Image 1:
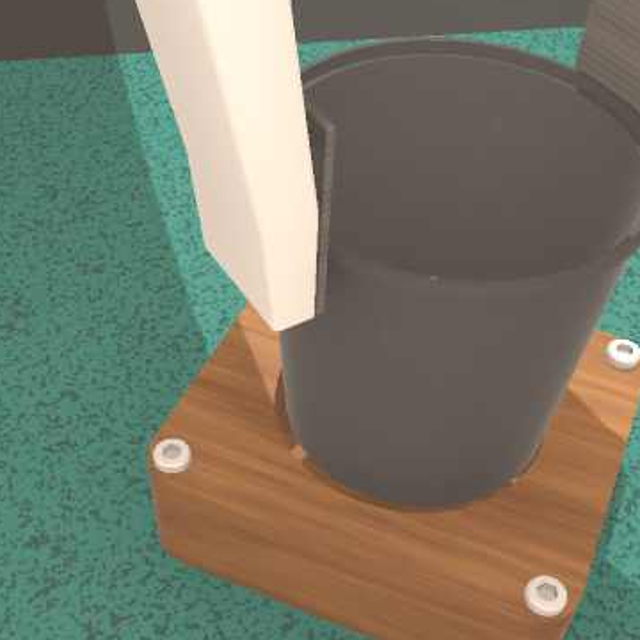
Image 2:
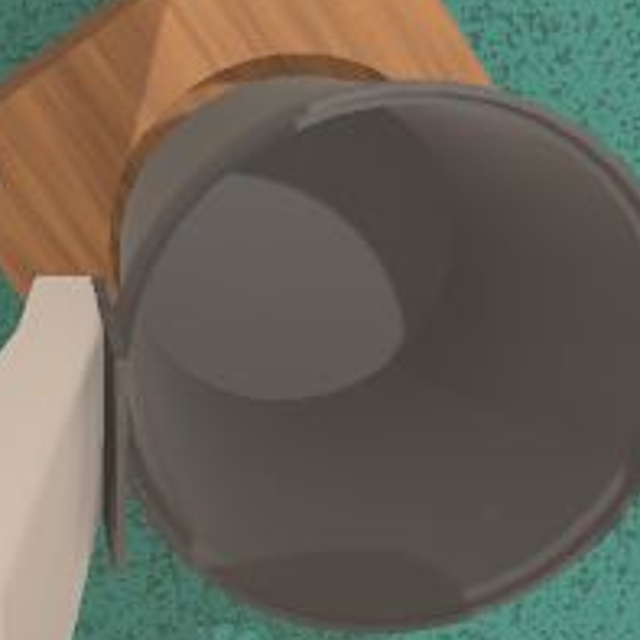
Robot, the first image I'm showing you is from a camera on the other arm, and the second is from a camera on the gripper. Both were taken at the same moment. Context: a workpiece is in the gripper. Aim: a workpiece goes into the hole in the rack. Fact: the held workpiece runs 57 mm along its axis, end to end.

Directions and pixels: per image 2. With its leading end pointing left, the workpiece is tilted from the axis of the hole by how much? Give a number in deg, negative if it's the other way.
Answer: 0

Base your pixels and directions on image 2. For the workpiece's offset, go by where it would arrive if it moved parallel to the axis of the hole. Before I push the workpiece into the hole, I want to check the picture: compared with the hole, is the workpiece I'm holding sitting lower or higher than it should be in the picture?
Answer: lower
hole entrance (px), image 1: x=409, y=401
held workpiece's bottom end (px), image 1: x=414, y=401
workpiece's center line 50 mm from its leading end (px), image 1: x=451, y=185
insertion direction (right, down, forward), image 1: [-0.03, 0.65, 0.76]
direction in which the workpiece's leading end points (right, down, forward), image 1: [-0.03, 0.65, 0.76]
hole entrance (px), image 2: x=287, y=234
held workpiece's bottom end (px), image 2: x=288, y=246
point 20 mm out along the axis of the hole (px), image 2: x=318, y=269
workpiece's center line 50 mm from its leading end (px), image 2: x=379, y=353
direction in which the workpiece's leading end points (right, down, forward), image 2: [0.00, -0.31, 0.95]
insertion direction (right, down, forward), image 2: [0.00, -0.31, 0.95]
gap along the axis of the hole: 1 mm
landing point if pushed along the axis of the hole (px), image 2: x=286, y=243
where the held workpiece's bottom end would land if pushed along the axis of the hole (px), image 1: x=413, y=406
